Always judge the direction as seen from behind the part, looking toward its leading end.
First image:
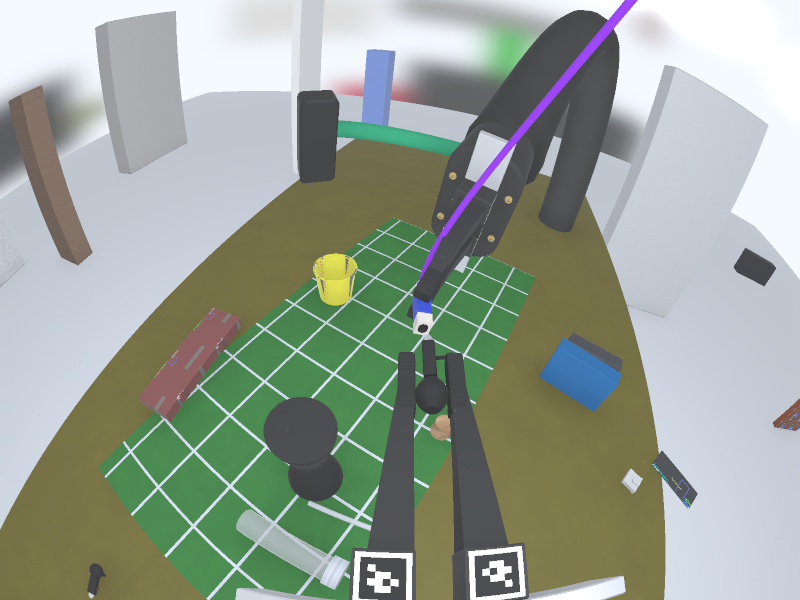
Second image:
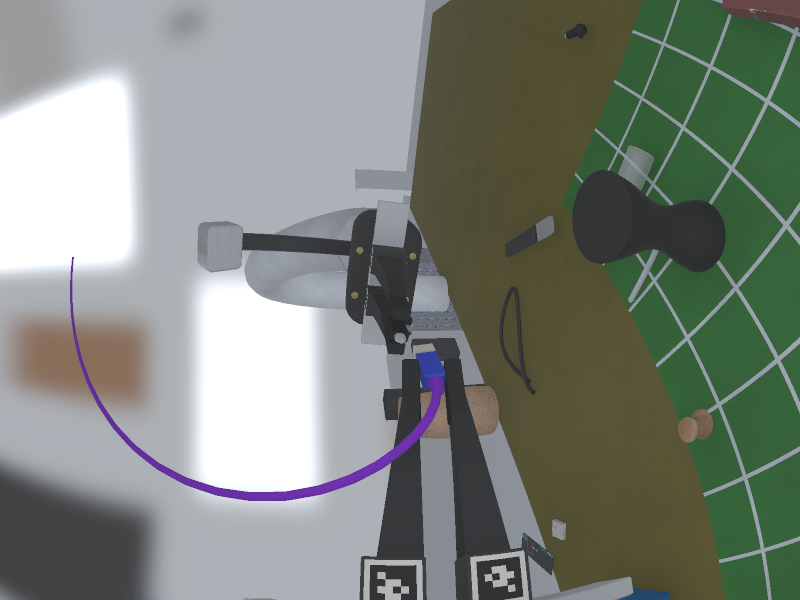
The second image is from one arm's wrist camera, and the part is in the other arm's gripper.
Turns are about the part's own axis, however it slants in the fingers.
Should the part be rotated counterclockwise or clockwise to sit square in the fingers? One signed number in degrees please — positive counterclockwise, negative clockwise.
-9
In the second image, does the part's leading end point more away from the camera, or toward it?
Toward
